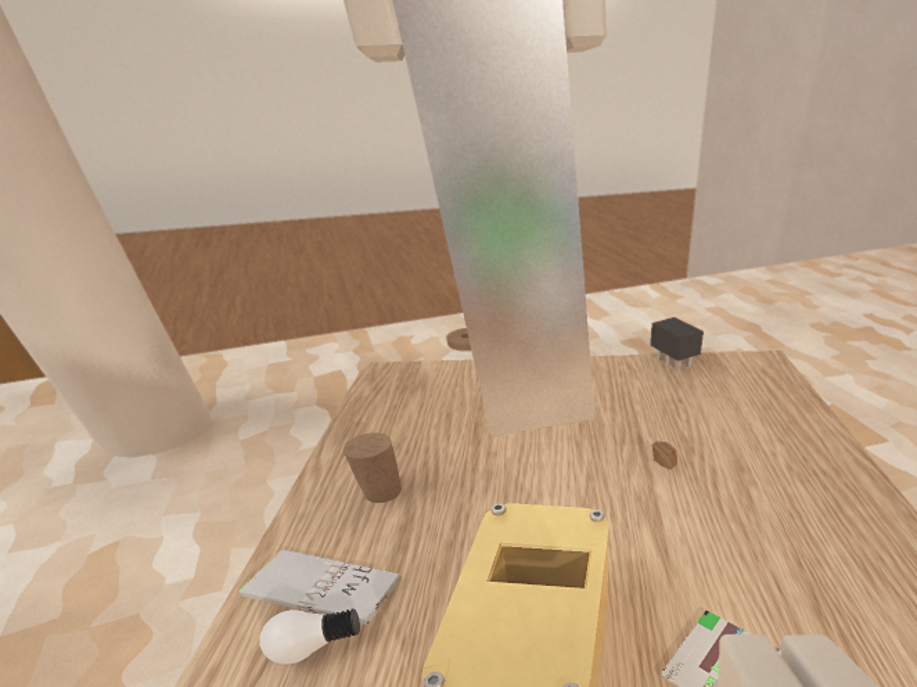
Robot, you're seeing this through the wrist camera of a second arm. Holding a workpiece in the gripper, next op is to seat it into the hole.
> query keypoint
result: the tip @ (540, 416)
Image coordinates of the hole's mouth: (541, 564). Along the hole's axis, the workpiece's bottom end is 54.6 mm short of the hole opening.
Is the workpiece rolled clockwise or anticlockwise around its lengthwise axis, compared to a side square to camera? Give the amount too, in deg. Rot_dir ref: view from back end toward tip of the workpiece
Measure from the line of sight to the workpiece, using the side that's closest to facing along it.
Anticlockwise, 4 degrees
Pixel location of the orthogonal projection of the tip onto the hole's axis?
(529, 447)
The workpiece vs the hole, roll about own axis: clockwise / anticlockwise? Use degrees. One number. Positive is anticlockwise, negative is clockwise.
+19
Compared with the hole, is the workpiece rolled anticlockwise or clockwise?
Anticlockwise
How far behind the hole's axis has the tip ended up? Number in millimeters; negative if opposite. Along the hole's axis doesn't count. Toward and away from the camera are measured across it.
+18.9
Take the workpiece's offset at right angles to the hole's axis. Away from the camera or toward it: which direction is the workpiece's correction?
Toward the camera.
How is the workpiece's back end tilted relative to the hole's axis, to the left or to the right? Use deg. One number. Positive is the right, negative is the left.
-3
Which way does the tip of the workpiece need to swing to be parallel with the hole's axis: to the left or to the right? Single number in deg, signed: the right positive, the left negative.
-3
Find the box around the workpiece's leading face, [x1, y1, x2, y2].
[489, 397, 592, 436]
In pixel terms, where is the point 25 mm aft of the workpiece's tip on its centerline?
(529, 347)
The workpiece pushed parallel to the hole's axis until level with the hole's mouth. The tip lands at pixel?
(549, 530)
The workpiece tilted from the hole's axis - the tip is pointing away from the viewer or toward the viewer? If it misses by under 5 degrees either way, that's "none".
none
